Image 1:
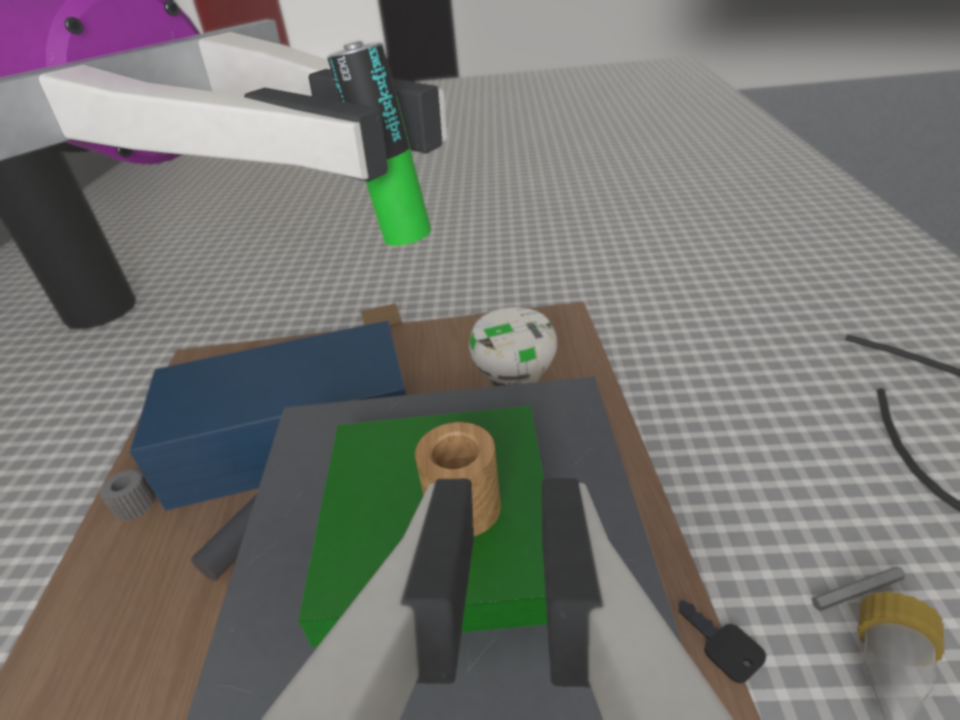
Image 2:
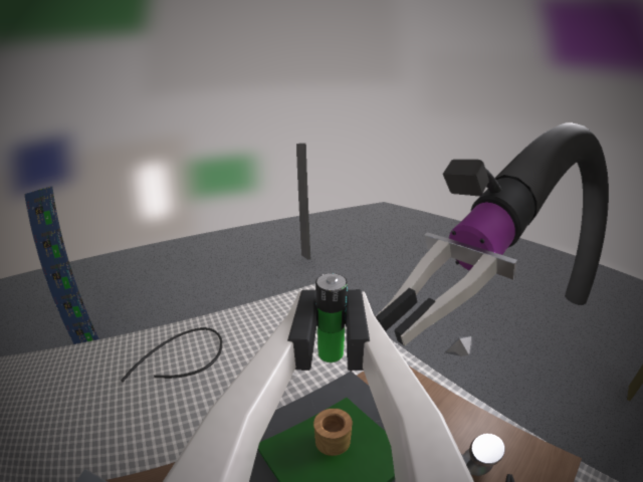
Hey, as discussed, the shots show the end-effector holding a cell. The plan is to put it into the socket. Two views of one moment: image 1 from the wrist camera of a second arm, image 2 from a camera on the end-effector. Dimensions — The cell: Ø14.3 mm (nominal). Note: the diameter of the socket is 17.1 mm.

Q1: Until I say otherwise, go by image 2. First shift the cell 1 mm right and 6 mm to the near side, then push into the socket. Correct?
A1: Not yet. That move goes the wrong way. Swing the cell's rear end 7° to the far side, pivoting on its leading end. Shift the cell 1 mm right and 6 mm to the far side. Then guide it straight in.

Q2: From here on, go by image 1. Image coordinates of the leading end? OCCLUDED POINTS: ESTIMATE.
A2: (408, 236)

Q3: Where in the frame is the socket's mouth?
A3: (454, 449)

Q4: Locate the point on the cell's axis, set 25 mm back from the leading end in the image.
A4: (383, 150)

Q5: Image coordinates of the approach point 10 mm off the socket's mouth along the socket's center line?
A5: (451, 430)

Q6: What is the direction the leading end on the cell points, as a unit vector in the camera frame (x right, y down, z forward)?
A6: [0.20, 0.82, 0.54]

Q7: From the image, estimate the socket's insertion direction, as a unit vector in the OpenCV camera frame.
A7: [0.09, 0.80, 0.60]

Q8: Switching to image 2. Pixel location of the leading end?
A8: (330, 353)

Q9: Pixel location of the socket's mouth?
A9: (333, 422)

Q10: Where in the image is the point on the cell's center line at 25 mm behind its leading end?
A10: (331, 321)

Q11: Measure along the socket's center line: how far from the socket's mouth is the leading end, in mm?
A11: 84 mm

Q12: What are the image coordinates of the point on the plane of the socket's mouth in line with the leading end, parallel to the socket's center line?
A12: (331, 429)

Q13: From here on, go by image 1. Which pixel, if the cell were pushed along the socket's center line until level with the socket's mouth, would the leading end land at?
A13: (443, 441)
